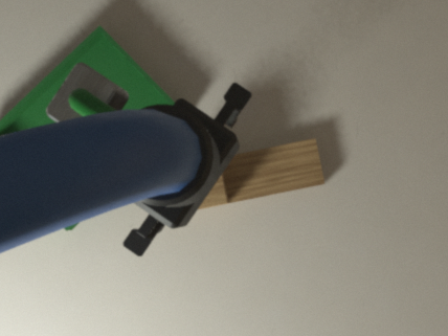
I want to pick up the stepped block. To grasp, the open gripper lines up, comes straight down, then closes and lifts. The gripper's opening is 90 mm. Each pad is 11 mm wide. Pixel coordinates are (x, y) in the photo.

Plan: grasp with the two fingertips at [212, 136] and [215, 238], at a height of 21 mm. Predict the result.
It's held firmly, and lifts cleanly.
